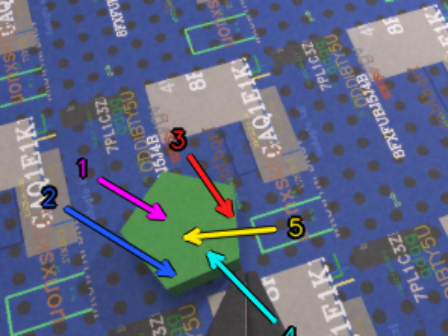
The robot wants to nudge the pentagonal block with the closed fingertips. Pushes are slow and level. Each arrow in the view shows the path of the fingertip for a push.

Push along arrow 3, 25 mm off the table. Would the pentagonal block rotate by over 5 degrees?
Yes
